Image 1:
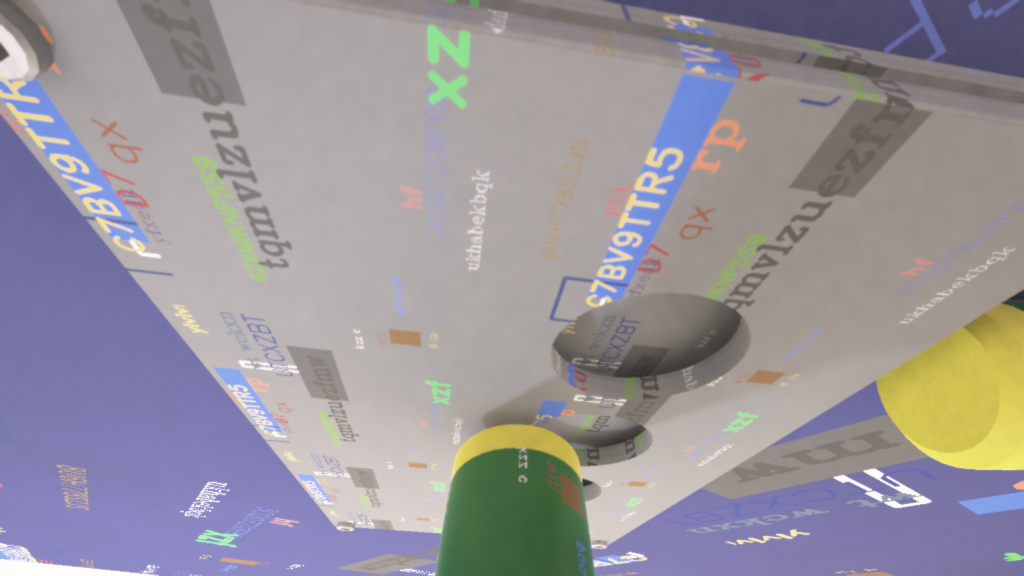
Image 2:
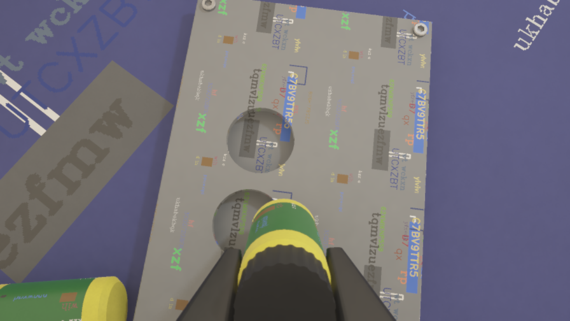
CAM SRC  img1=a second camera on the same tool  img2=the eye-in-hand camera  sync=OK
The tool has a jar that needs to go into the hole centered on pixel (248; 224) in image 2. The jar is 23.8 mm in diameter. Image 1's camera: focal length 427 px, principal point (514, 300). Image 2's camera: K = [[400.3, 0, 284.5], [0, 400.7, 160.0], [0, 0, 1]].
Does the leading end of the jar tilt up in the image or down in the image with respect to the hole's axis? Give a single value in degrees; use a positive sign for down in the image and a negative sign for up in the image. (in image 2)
-21.3

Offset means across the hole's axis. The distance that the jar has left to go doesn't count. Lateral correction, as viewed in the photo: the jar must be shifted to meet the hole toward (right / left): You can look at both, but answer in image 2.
Left

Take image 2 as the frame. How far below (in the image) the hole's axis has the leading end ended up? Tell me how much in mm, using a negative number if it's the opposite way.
2

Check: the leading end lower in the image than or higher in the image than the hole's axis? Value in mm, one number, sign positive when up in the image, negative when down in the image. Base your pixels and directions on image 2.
-2

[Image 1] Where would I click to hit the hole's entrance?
(583, 443)

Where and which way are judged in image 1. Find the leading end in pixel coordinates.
(516, 461)

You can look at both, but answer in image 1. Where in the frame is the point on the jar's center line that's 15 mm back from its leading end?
(515, 536)

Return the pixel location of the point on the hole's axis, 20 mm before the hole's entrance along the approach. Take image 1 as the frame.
(590, 556)

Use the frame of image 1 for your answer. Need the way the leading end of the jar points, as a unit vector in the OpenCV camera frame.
[0.02, -0.48, 0.87]

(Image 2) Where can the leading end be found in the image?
(283, 229)

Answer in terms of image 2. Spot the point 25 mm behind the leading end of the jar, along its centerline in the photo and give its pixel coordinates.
(283, 253)

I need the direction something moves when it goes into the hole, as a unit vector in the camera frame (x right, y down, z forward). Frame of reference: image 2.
[-0.02, 0.24, 0.97]

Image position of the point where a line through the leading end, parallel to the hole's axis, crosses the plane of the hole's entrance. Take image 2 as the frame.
(283, 230)

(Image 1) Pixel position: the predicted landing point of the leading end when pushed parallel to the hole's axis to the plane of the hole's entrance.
(517, 436)

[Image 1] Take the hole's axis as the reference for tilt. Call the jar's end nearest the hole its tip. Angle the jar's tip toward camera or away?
toward

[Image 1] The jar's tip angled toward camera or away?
away
